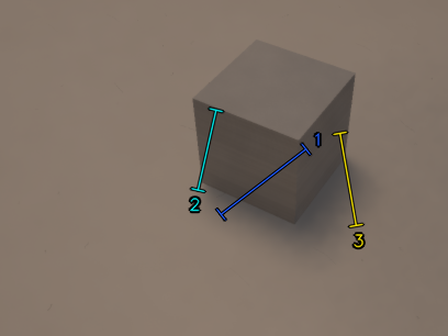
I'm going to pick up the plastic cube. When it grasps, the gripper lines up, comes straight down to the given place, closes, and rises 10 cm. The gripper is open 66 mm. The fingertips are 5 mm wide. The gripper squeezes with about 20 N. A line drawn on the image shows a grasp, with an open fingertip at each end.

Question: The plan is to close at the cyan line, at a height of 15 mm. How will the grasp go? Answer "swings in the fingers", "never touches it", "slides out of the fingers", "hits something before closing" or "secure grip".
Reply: slides out of the fingers
